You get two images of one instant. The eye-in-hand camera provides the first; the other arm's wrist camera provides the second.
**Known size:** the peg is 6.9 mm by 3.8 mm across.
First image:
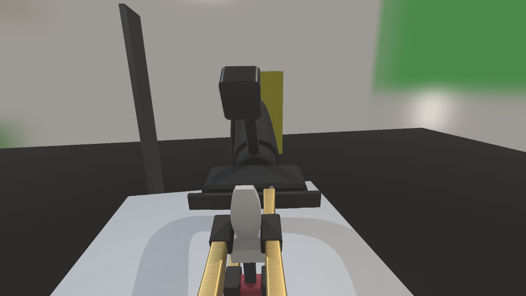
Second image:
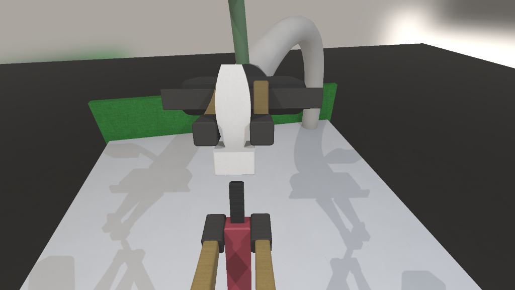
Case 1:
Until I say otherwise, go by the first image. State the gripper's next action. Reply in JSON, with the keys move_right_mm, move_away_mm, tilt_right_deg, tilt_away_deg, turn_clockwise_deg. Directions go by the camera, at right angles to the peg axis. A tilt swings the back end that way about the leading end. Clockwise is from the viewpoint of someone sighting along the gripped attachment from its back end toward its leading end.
{"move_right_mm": 0.0, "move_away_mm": 0.0, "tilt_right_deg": 0, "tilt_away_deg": 0, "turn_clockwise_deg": 0}
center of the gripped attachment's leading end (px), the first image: [248, 250]
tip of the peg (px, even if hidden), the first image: [249, 258]
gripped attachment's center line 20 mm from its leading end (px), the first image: [246, 225]
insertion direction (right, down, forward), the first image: [0.01, 0.85, 0.52]
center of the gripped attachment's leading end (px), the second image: [235, 168]
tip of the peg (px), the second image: [236, 182]
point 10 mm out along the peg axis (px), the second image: [235, 162]
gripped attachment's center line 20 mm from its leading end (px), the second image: [234, 125]
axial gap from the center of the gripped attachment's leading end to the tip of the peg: 7 mm
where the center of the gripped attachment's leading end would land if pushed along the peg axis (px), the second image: [236, 182]
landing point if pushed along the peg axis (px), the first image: [249, 258]

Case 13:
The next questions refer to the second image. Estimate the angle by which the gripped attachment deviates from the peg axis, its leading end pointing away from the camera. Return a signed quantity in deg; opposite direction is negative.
0
